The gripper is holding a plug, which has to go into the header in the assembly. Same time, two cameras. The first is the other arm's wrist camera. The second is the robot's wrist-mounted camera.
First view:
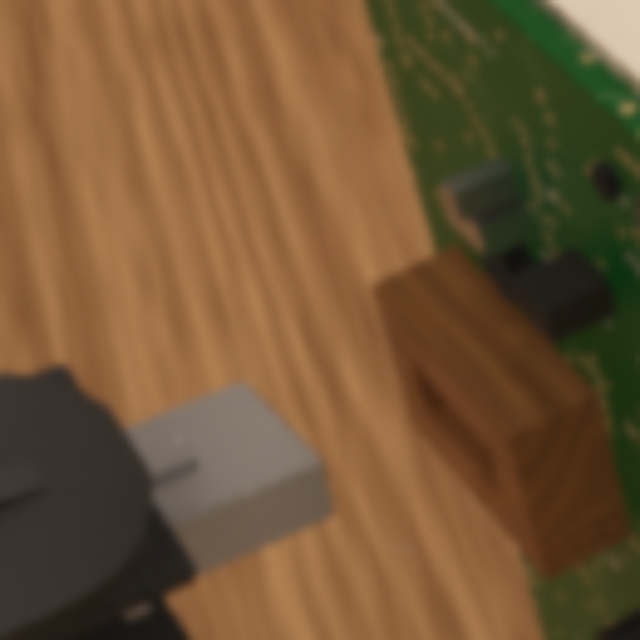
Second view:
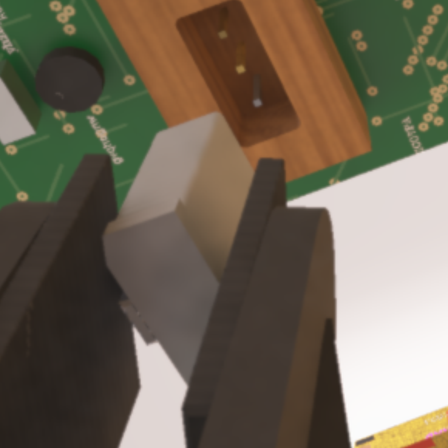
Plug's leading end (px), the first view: [289, 447]
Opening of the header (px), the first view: [457, 431]
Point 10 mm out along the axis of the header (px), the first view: [358, 480]
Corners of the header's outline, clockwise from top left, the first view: [410, 359], [490, 450], [506, 505], [427, 414]
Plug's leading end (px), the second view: [226, 189]
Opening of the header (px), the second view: [240, 75]
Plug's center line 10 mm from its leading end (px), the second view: [207, 244]
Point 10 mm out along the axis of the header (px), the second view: [238, 119]
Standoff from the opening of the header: 13.8 mm
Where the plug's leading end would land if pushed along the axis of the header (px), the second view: [230, 122]
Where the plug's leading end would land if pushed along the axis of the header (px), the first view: [427, 380]
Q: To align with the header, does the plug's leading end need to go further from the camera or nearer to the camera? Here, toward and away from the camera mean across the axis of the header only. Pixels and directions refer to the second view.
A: Nearer
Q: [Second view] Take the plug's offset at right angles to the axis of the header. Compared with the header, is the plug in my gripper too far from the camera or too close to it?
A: It's too far from the camera.
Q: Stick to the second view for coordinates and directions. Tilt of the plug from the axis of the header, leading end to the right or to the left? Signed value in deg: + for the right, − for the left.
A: 8
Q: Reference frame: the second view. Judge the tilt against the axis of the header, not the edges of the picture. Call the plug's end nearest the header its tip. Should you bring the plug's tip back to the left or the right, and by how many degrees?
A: The left, 8°
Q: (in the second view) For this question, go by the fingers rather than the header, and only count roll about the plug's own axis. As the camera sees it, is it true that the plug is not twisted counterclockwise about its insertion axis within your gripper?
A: No
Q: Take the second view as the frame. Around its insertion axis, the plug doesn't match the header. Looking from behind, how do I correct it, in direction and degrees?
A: Clockwise by 2°
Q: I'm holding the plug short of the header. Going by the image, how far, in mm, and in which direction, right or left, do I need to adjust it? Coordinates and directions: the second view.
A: 0.8 mm, right
